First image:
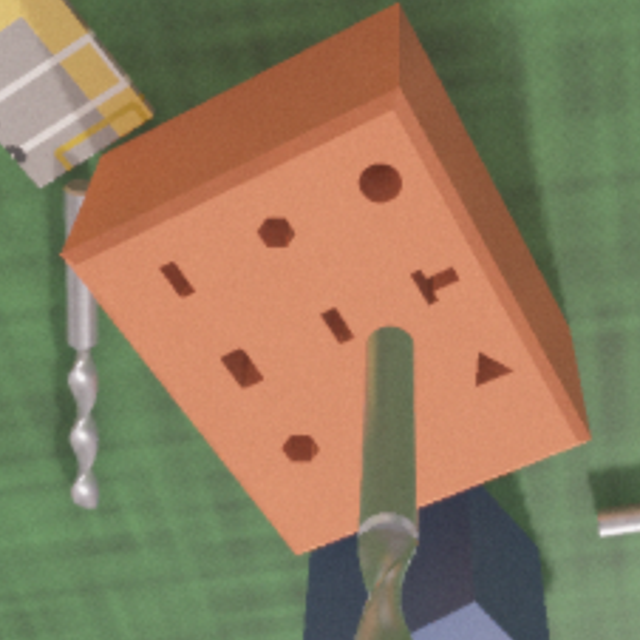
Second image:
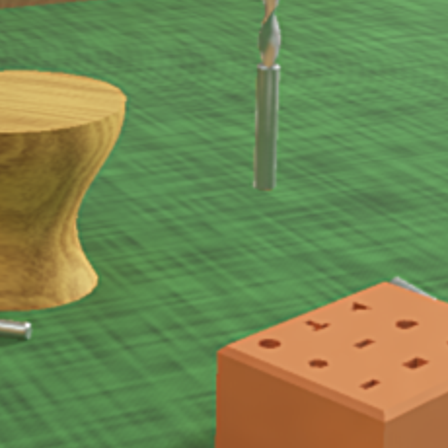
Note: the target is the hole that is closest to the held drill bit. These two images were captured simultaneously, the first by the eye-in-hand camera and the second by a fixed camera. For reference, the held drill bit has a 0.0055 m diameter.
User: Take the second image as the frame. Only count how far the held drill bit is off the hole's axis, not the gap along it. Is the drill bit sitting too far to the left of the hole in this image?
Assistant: Yes

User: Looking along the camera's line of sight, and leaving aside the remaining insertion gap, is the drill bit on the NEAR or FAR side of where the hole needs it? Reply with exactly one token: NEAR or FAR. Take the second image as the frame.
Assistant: FAR
